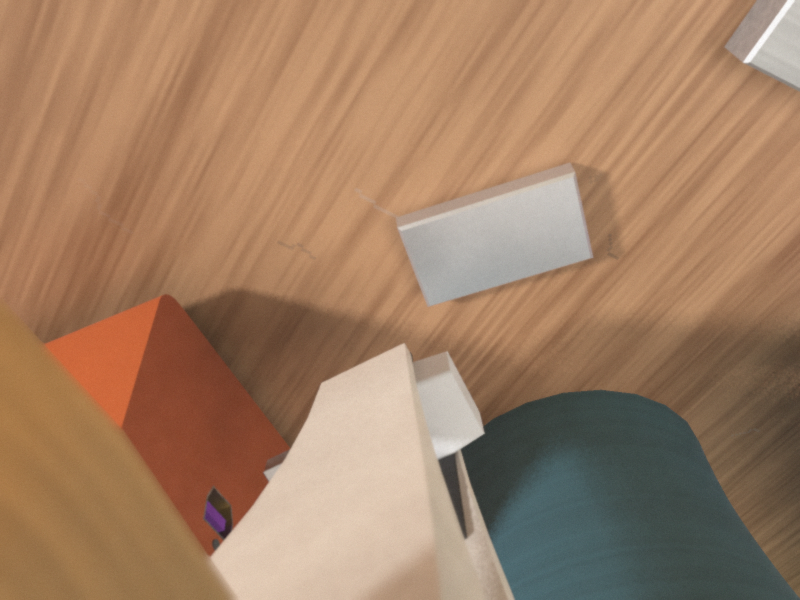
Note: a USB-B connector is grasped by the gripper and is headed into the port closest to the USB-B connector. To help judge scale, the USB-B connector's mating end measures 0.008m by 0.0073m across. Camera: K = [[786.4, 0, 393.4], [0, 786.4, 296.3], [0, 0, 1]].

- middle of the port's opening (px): [219, 514]
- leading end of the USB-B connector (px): [276, 480]
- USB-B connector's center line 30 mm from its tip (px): [425, 410]
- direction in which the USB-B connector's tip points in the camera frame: [-0.89, 0.44, 0.14]
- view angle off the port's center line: 62°
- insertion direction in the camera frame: [-0.92, 0.36, 0.19]
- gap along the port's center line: 12 mm
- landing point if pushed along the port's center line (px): [219, 500]
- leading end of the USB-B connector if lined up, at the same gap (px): [277, 493]

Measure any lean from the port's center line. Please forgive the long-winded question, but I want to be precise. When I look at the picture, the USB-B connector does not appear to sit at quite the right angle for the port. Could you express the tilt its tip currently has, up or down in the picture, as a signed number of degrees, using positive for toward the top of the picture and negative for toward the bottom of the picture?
-5°

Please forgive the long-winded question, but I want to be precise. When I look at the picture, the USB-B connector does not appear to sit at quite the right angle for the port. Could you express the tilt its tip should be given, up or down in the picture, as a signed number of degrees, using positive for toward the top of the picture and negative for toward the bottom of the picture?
+5°

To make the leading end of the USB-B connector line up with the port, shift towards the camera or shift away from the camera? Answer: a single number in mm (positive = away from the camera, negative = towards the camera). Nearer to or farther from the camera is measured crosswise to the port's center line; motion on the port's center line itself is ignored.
-1

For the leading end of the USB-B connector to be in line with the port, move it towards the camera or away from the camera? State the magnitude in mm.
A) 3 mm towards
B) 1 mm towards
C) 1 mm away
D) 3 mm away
B

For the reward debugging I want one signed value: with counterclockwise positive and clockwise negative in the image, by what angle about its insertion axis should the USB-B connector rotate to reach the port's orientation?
19°

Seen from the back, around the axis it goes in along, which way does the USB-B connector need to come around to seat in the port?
Counterclockwise

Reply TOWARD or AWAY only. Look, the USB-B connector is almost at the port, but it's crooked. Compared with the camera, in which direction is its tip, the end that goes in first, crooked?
TOWARD

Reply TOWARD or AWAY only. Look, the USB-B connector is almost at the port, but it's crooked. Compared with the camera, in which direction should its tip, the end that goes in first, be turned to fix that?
AWAY
